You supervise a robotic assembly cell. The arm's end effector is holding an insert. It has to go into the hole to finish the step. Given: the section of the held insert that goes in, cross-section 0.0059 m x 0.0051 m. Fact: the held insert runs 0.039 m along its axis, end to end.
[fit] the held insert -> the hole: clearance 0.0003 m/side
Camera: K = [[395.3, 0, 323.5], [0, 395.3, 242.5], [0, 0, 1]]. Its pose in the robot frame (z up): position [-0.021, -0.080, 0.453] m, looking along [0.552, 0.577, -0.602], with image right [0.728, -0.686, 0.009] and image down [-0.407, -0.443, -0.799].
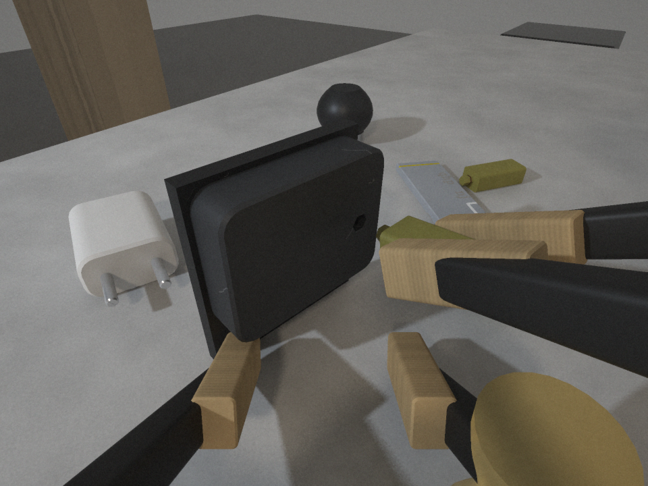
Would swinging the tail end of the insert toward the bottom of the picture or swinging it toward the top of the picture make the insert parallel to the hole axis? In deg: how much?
Down, 5.0°
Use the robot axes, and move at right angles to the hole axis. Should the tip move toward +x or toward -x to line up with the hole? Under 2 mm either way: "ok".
ok
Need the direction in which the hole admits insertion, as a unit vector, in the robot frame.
[0.00, 1.00, 0.00]
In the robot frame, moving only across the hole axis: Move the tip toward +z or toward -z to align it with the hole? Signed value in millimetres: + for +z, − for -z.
0.2
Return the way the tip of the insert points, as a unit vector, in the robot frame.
[0.03, 0.99, -0.14]
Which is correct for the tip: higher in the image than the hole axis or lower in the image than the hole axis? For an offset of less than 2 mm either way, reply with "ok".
ok
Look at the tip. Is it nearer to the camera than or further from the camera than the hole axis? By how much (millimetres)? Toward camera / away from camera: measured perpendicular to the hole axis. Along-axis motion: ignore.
Further, 0.9 mm
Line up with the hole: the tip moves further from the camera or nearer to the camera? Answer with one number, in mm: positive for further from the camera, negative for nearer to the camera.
-0.9
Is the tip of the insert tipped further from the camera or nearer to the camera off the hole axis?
Further
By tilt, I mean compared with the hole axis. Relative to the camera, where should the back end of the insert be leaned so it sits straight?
Away from the camera
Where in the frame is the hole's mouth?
[360, 223]
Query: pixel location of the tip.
[381, 233]
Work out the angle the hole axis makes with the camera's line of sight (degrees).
57.7°
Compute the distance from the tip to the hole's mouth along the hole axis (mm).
8.3 mm
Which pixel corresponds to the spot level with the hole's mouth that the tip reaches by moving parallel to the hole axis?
[362, 222]
